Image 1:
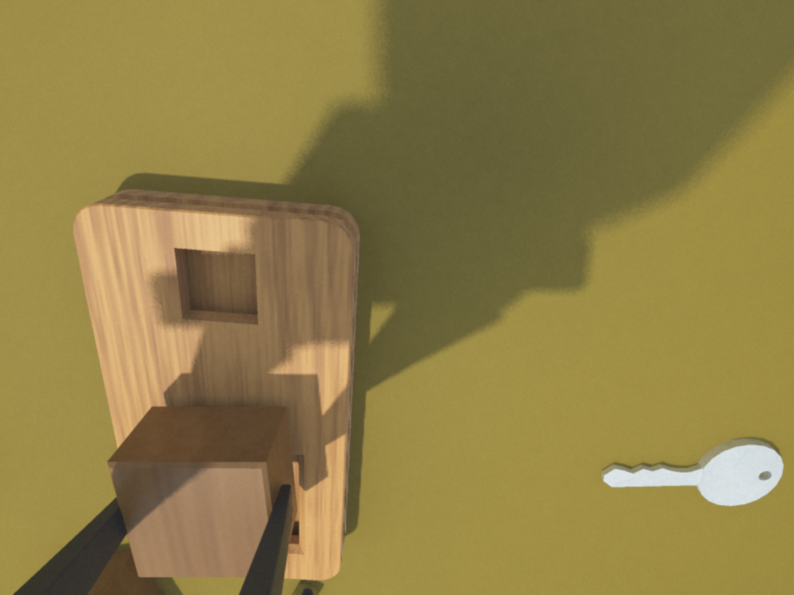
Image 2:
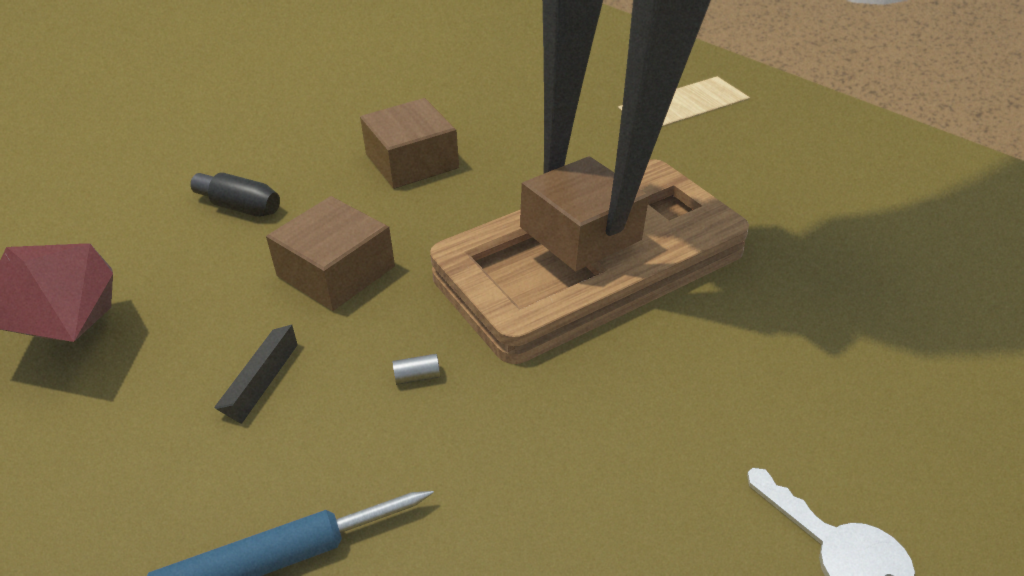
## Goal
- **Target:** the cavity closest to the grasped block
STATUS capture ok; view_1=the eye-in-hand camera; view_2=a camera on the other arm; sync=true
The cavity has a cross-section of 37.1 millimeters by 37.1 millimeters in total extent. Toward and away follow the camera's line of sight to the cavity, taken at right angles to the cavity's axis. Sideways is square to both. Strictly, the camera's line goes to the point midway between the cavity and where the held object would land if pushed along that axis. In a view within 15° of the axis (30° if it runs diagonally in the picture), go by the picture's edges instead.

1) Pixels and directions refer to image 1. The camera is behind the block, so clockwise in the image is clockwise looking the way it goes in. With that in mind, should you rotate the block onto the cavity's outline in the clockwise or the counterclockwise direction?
Rotate it in the clockwise direction.
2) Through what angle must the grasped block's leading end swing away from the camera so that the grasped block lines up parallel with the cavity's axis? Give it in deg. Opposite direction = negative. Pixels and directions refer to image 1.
-3.0
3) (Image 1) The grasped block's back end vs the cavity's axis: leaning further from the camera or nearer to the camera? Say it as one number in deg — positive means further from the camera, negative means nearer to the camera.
-3.0
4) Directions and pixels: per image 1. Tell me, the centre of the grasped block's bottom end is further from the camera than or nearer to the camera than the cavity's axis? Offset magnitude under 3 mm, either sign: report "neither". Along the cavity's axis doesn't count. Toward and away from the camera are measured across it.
nearer
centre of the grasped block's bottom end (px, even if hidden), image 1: (229, 458)
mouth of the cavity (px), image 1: (235, 503)
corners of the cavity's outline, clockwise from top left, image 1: (165, 450), (297, 459), (298, 549), (179, 542)
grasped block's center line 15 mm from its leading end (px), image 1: (209, 499)
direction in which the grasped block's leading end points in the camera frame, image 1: [0.00, -0.37, 0.93]
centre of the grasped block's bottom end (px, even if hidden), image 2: (580, 235)
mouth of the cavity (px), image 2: (534, 260)
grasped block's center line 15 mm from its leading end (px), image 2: (583, 204)
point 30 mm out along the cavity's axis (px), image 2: (534, 199)
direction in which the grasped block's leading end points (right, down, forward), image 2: [-0.03, 0.76, 0.65]
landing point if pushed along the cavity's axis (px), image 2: (579, 243)
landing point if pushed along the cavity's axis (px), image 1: (234, 447)
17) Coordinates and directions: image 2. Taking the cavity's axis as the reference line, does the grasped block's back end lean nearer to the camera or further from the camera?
further
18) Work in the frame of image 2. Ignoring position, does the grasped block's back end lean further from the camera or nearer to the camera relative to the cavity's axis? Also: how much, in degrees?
1.6 deg further
